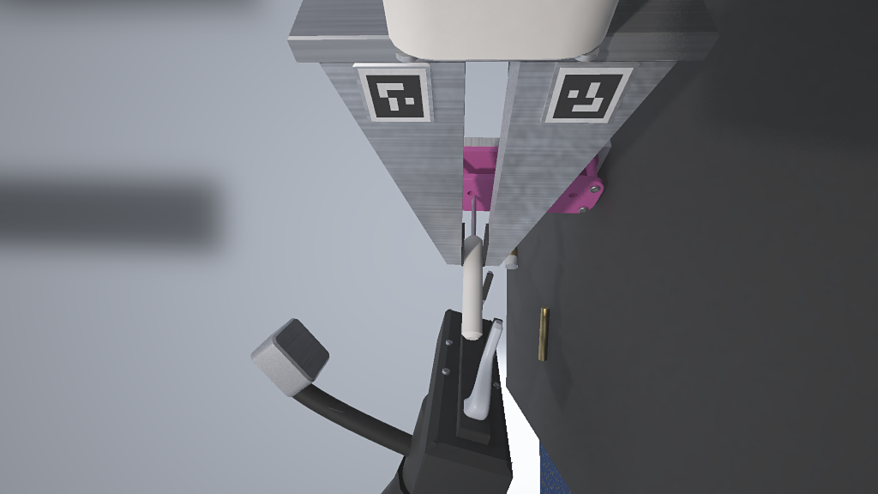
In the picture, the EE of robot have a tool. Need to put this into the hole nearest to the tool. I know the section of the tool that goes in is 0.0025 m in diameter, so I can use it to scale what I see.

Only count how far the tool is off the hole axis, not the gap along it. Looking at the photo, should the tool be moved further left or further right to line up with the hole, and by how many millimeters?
Further left, 1.5 mm
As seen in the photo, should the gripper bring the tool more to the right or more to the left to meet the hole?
It should bring it more to the left.
